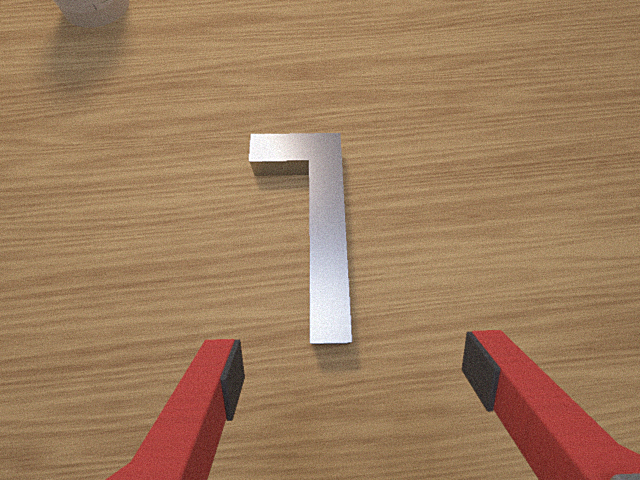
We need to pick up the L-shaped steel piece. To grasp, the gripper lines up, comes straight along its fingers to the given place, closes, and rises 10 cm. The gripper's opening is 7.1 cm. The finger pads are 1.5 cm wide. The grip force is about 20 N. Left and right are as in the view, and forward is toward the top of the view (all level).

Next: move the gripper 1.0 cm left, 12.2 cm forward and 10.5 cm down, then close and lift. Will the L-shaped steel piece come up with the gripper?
Yes

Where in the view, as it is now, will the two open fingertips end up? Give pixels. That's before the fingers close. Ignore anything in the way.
[275, 192] and [367, 190]

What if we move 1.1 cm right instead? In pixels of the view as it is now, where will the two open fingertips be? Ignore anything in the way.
[277, 357] and [496, 349]

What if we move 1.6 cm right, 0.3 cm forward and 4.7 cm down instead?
[302, 353] and [456, 348]

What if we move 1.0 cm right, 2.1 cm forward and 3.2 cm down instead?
[286, 308] and [448, 303]

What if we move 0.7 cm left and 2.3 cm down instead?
[238, 359] and [420, 353]

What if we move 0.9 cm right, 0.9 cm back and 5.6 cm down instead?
[287, 381] and [436, 376]

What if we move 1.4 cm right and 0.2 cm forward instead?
[286, 351] and [505, 344]

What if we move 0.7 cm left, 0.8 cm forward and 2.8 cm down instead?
[244, 339] and [415, 334]
